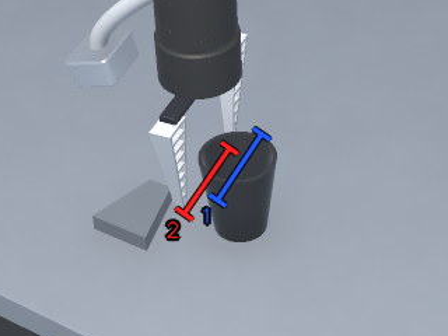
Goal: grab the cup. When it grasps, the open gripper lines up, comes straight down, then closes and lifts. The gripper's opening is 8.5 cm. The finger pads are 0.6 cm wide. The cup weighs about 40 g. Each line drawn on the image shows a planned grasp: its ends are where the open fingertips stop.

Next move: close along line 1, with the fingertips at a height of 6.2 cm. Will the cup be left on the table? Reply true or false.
false
